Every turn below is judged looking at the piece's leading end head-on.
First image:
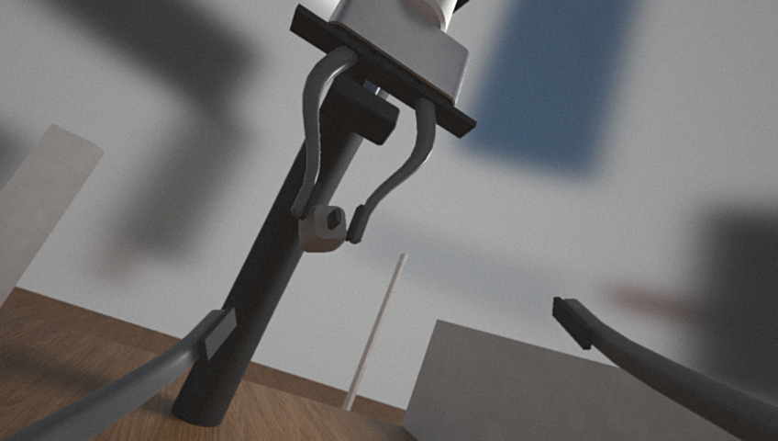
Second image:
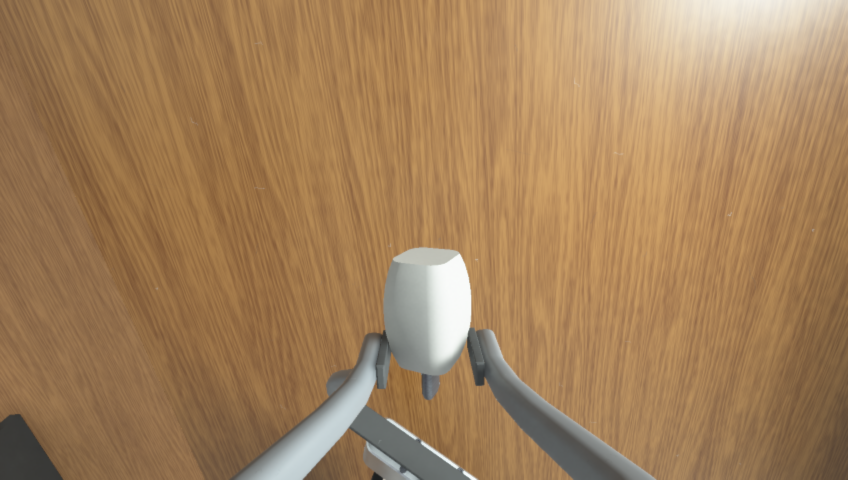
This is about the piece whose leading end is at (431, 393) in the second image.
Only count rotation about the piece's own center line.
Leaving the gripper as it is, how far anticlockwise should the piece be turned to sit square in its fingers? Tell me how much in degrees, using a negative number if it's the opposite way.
-26.0
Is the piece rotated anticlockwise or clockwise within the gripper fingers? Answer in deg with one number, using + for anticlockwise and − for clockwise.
26.0
